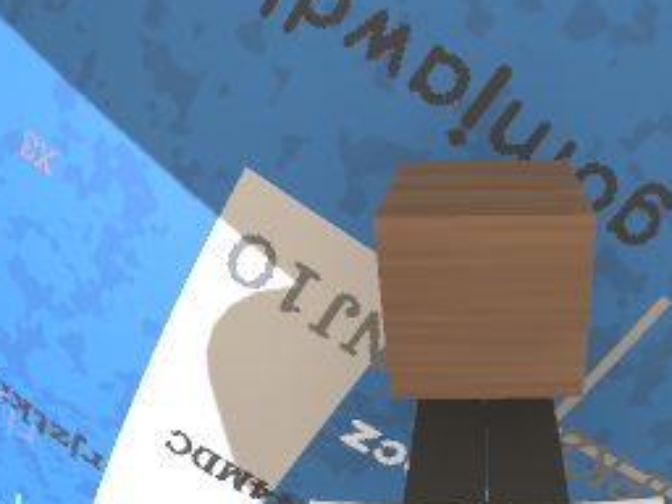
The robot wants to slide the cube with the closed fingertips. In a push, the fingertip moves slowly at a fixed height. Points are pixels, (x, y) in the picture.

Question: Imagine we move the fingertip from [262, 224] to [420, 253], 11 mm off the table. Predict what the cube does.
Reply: It slides along with almost no turn.
